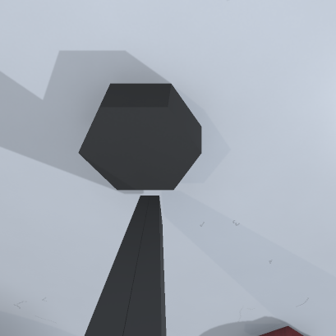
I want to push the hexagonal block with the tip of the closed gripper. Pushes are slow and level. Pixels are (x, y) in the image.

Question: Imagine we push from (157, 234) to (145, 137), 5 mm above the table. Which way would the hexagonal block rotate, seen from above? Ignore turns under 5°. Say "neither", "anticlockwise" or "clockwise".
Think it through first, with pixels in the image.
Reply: In the image, it goes mostly up.
The center of mass is at (143, 139). Projected to the push's height, it's at (144, 134).
The push's line passes through the center of mass.
Pushing up, through the center of mass, slides it with almost no turn.
Answer: neither
